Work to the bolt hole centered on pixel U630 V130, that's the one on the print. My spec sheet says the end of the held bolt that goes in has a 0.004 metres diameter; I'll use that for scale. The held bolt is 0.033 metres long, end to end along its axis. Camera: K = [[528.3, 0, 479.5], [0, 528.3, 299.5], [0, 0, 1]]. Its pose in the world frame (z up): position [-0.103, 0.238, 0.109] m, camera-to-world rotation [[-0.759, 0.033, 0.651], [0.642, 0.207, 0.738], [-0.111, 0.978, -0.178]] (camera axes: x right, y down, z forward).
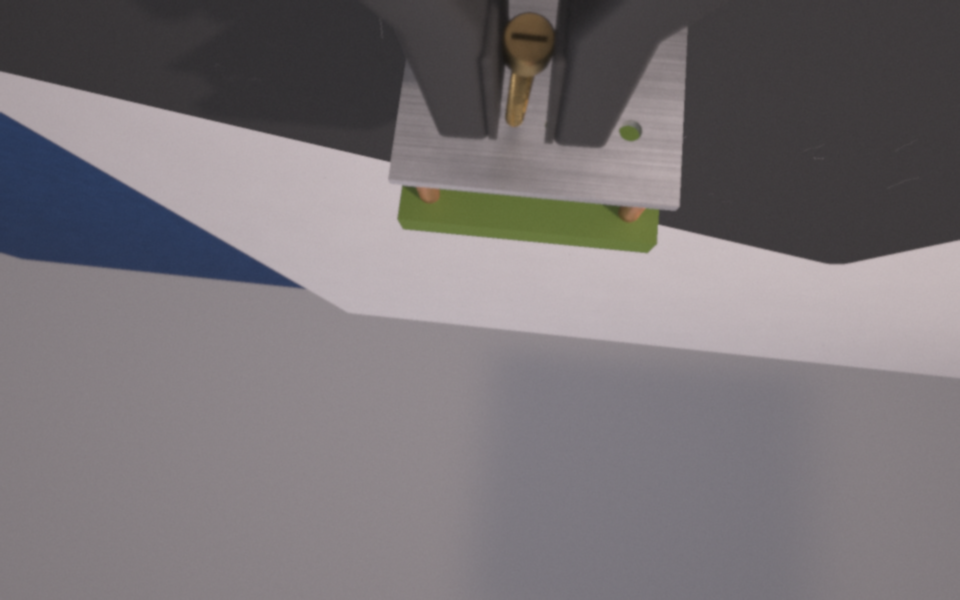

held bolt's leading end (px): (514, 117)
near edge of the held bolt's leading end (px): (511, 127)
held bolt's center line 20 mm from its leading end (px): (522, 75)
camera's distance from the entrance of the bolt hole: 11.8 cm
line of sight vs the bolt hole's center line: 31°
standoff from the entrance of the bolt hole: 3.3 mm
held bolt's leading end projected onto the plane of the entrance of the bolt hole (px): (513, 126)
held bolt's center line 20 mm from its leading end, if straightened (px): (518, 54)
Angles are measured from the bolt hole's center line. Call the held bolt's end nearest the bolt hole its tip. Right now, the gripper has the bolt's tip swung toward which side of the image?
Left
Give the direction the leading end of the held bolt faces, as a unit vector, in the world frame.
[0.65, 0.74, -0.18]
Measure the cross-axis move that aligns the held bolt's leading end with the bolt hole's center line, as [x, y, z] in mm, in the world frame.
[-18.8, 14.9, -1.3]
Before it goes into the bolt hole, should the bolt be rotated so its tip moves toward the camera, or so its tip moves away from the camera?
It should be rotated so its tip moves toward the camera.
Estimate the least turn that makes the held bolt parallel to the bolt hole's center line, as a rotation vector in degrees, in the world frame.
[8, -6, 3]
